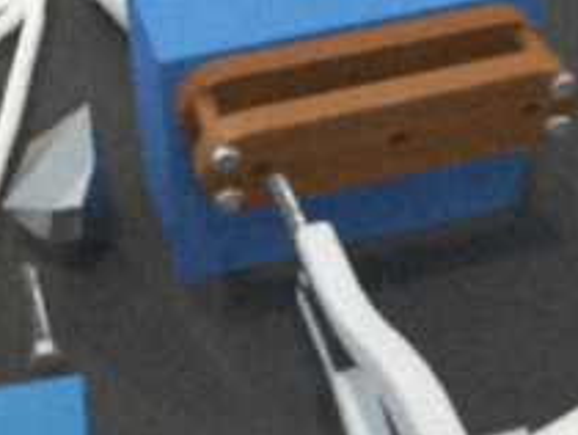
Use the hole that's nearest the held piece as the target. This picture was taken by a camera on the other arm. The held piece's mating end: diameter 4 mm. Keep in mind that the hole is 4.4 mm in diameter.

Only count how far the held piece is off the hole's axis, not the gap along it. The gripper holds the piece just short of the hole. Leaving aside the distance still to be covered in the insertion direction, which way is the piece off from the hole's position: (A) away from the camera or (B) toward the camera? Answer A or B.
A
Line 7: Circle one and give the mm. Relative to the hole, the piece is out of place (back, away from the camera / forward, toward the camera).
Back, away from the camera, 2 mm
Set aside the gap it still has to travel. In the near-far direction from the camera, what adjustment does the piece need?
Move it nearer the camera.
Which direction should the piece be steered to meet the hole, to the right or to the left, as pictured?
It should be steered to the left.
